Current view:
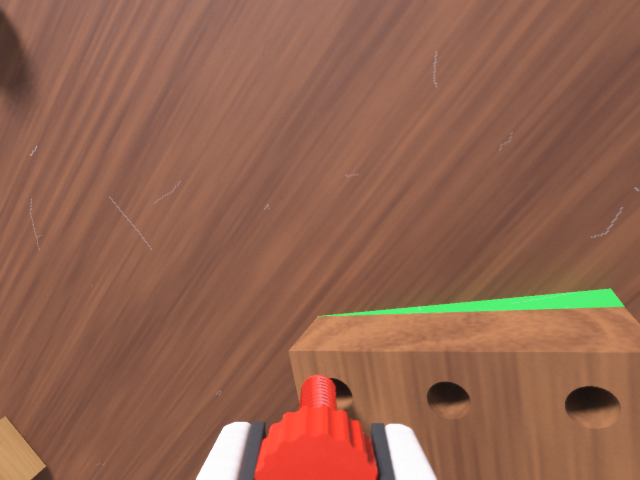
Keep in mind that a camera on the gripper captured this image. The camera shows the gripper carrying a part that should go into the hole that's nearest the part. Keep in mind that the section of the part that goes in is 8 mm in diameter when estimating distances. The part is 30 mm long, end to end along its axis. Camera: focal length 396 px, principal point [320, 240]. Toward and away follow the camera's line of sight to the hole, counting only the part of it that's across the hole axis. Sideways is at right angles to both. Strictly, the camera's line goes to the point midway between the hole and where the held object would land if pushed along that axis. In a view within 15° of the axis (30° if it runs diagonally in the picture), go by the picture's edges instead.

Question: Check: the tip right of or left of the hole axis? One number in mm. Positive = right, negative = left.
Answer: -3.6
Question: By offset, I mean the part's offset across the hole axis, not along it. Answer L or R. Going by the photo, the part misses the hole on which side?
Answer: L
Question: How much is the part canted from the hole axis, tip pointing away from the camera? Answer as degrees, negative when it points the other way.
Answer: 15.0
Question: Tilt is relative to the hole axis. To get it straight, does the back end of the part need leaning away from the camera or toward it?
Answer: Away from the camera
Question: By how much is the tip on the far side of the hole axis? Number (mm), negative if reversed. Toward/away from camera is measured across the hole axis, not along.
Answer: -2.9
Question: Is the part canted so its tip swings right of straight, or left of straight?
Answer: Left
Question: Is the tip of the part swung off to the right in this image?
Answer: No.
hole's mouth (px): [334, 394]
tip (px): [318, 390]
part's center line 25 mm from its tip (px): [317, 470]
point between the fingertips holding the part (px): [318, 433]
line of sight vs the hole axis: 39.5°
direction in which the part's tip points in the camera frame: [0.00, -0.13, 0.99]
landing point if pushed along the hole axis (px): [326, 377]
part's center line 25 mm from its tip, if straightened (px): [265, 477]
